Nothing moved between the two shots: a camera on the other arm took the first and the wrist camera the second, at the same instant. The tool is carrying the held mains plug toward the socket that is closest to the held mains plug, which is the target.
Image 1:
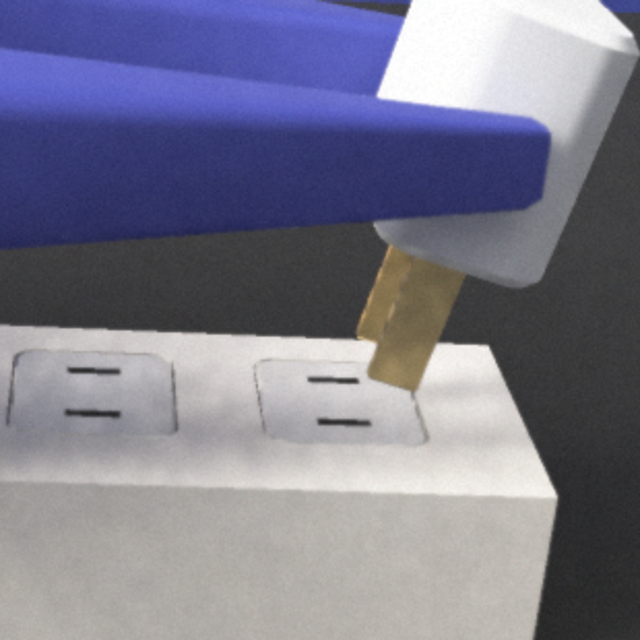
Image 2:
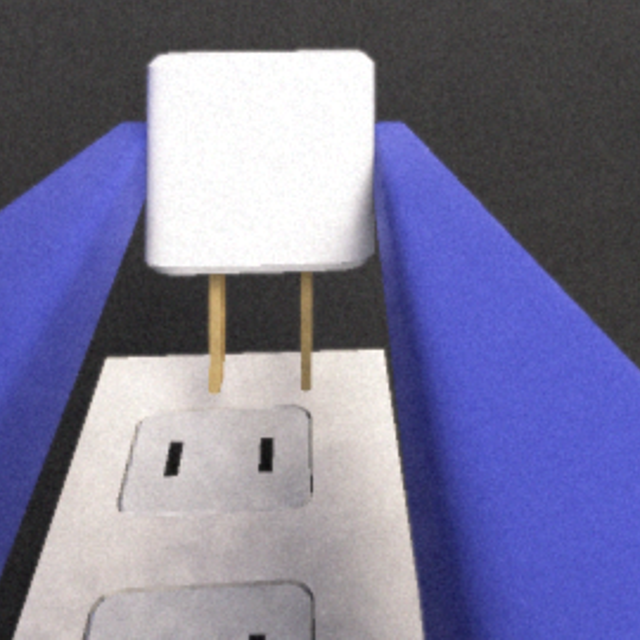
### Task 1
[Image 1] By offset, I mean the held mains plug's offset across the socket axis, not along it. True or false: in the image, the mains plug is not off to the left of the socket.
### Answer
True
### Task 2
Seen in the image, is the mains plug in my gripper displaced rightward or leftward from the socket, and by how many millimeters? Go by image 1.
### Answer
Rightward, 5.2 mm
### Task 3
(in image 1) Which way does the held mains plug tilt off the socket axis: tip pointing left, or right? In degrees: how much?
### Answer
15° left
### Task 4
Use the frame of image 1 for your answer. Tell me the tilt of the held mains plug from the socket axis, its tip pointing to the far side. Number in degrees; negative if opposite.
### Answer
-3
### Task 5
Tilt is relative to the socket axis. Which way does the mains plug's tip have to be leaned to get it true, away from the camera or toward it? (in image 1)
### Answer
Away
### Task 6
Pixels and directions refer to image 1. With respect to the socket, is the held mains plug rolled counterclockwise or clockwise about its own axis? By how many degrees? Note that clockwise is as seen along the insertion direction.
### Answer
1° clockwise
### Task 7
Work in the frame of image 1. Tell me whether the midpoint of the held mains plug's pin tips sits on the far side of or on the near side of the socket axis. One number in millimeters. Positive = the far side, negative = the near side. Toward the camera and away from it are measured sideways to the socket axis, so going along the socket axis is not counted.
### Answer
-4.7
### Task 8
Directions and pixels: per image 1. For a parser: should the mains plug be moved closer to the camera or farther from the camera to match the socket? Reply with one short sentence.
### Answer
It should be moved farther from the camera.
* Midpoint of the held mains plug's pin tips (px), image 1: (384, 363)
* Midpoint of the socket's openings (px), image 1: (338, 400)
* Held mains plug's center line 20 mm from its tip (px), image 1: (446, 211)
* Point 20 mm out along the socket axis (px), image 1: (353, 248)
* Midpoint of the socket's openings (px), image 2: (220, 456)
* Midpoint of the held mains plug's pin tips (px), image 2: (261, 384)
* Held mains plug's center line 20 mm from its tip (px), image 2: (262, 240)
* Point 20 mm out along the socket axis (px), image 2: (220, 324)
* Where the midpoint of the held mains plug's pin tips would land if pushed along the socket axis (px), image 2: (261, 432)
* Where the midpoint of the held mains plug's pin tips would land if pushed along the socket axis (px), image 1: (378, 420)
